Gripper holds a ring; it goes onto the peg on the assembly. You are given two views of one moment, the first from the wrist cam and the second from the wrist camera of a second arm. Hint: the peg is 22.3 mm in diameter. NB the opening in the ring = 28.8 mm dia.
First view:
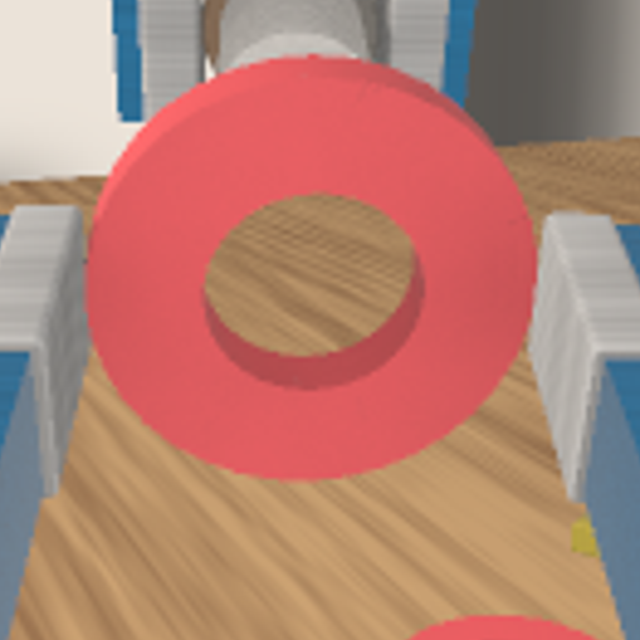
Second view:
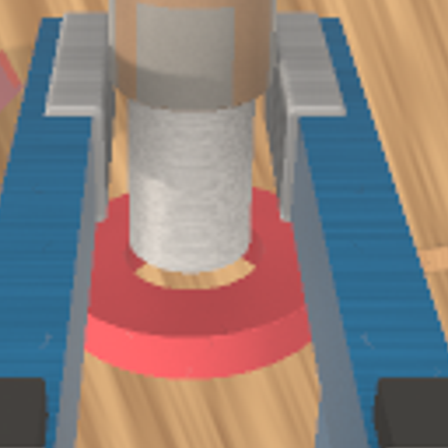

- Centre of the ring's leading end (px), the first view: (308,264)
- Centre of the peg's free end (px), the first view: (296,110)
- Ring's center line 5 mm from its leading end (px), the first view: (311,281)
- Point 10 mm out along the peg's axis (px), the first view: (299,139)
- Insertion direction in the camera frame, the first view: [-0.04, -0.51, 0.86]
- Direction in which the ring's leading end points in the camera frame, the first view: [-0.10, -0.48, 0.87]
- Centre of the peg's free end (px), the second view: (189,237)
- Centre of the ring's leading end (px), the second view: (194,249)
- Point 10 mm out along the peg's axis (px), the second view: (188,282)
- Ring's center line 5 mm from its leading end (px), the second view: (195,270)
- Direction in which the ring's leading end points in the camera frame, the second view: [-0.05, -0.93, -0.37]
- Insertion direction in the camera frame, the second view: [0.00, -0.92, -0.40]
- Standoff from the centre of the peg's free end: 14 mm
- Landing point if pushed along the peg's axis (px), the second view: (194,191)
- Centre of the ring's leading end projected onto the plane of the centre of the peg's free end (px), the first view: (304,218)
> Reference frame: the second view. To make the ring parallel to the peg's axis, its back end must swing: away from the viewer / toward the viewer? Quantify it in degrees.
Away, 2°
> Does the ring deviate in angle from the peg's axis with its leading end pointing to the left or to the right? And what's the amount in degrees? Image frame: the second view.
Left, 3°
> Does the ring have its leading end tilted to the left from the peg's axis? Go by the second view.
Yes
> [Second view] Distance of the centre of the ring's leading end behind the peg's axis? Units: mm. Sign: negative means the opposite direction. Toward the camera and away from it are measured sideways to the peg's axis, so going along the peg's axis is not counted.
17
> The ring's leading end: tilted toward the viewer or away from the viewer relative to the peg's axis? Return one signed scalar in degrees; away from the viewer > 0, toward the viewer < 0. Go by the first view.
1
